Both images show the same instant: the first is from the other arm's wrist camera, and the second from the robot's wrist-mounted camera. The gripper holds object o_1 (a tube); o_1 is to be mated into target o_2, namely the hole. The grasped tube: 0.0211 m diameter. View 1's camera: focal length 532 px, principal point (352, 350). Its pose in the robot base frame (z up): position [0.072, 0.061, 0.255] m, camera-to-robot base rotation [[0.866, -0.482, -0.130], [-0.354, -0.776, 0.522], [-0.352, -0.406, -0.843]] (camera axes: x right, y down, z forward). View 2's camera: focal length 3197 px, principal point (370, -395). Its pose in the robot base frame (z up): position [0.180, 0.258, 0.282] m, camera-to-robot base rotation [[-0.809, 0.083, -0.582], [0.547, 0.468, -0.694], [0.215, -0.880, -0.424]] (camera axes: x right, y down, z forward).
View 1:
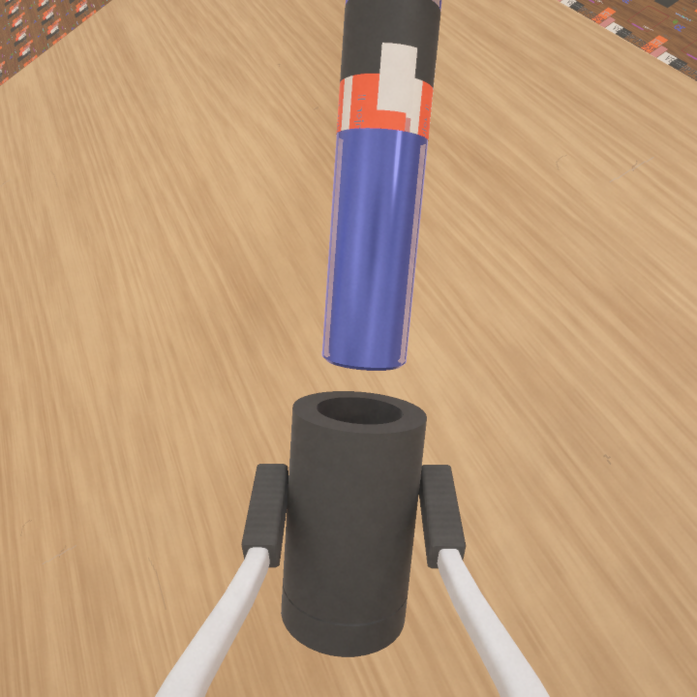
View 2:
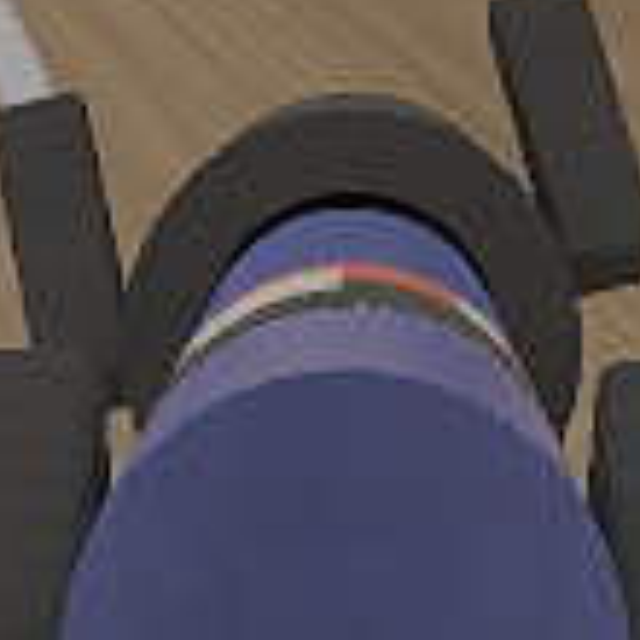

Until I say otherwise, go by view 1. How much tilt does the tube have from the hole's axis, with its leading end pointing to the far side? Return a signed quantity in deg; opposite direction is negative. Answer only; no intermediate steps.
0
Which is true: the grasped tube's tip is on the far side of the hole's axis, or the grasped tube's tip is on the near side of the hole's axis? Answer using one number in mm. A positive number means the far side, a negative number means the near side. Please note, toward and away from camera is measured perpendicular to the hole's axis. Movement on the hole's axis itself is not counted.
0.0
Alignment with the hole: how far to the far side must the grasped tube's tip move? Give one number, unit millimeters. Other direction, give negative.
0.0
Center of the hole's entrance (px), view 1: (359, 409)
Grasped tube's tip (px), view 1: (363, 361)
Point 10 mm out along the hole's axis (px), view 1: (362, 371)
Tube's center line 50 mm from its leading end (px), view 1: (381, 151)
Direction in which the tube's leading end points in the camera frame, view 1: [-0.08, 0.98, 0.20]
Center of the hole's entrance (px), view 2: (351, 343)
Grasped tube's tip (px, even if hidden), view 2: (351, 361)
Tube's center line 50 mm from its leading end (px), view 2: (349, 457)
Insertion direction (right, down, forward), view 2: [0.00, 0.13, 0.99]
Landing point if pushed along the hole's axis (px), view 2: (351, 343)
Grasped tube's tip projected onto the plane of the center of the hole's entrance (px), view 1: (359, 409)
